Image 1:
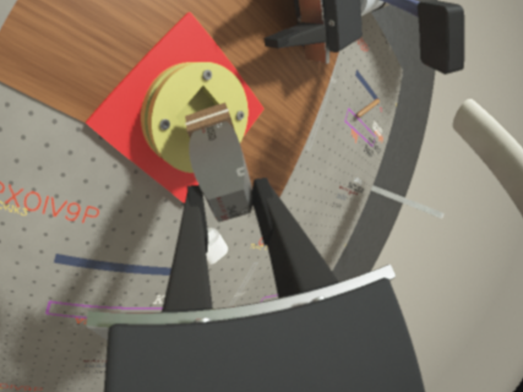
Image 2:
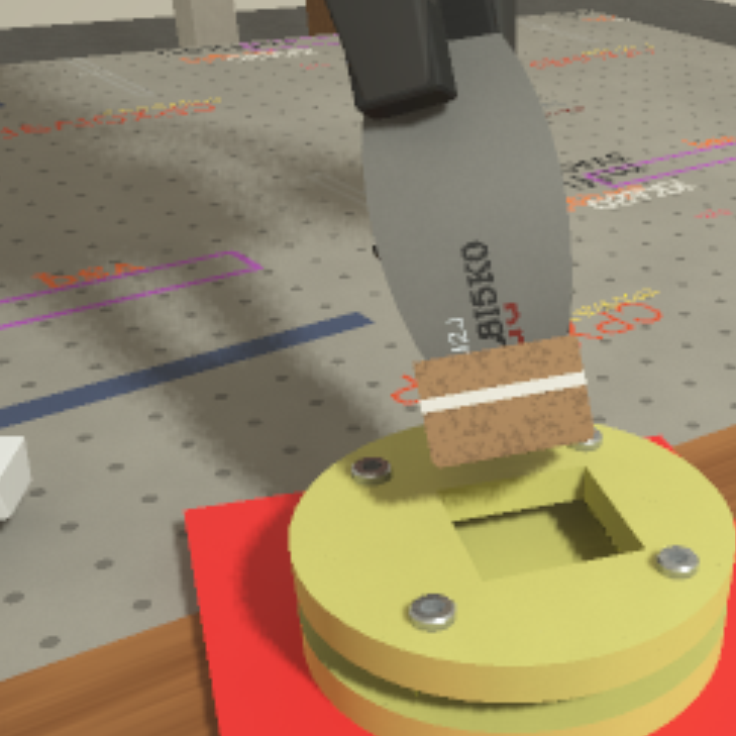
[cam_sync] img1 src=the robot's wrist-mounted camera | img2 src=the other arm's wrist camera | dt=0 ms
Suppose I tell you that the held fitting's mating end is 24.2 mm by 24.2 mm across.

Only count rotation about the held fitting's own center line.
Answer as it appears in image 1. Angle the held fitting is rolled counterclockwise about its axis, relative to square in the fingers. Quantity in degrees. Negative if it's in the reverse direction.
16.7
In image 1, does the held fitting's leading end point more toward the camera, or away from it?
Away
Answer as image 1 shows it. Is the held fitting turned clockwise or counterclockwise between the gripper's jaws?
Counterclockwise
